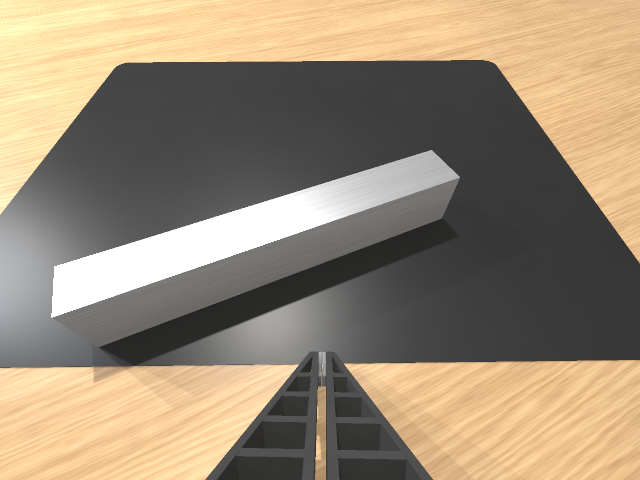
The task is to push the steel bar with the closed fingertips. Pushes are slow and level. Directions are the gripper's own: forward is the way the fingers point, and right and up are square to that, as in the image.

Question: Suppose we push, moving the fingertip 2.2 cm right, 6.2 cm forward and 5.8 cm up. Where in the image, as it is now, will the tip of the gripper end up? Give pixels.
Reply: (362, 205)

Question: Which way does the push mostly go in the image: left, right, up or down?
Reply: up

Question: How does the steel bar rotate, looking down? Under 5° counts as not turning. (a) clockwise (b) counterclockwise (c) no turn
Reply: b
